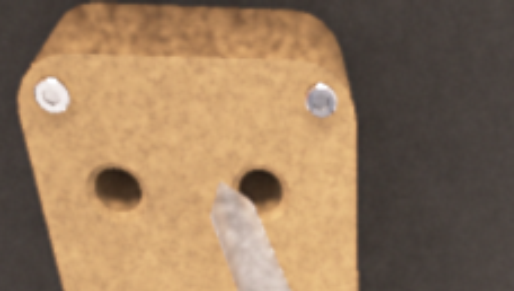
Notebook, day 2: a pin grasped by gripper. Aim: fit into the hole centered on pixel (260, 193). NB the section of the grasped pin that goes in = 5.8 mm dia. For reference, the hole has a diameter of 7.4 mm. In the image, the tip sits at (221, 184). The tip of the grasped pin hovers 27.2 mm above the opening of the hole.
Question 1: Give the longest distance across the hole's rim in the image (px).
47 px
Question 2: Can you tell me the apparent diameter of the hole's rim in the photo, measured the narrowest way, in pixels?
42 px
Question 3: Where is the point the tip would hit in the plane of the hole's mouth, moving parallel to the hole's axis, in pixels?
(226, 117)
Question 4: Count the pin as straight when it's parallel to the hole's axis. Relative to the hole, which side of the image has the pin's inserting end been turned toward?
Left
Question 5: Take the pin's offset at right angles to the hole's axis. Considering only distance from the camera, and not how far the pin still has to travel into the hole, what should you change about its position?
Move it farther from the camera
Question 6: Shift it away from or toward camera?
Away
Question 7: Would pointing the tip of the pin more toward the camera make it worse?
Yes
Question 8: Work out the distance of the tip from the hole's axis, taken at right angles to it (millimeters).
12.8 mm
